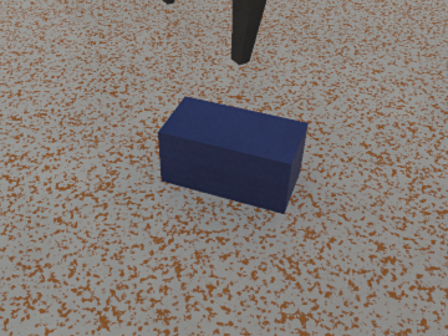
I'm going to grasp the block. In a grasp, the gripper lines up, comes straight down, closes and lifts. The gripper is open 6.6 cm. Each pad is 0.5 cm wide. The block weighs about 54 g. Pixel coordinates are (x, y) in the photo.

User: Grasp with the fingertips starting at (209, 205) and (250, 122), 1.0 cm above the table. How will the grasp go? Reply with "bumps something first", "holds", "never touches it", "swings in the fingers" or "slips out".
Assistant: holds
